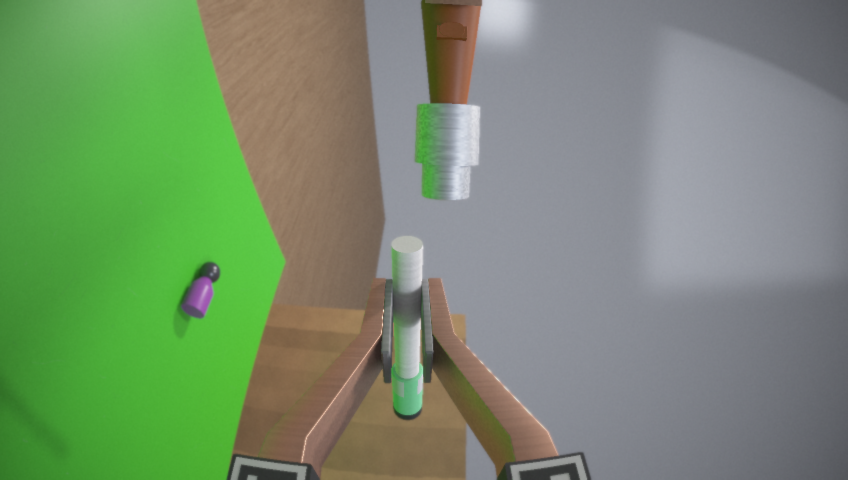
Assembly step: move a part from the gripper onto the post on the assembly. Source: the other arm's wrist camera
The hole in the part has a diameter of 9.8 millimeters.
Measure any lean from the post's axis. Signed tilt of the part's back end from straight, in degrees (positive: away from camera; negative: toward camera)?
+15°

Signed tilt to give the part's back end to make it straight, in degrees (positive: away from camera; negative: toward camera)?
-15°

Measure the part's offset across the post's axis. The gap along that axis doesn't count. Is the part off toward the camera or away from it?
away

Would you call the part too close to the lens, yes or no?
No

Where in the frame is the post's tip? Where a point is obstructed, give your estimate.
(407, 244)

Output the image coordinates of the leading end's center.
(445, 196)

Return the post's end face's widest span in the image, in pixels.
31 px

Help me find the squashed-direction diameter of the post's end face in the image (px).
17 px

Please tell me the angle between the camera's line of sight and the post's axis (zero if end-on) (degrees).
57°

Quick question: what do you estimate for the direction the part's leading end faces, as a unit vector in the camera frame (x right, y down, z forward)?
[-0.03, 0.96, 0.29]

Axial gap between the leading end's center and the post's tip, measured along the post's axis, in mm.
13 mm

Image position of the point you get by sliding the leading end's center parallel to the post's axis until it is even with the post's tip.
(442, 234)

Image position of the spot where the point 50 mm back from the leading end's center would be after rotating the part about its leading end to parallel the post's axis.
(454, 14)

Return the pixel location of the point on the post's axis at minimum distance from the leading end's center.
(407, 204)
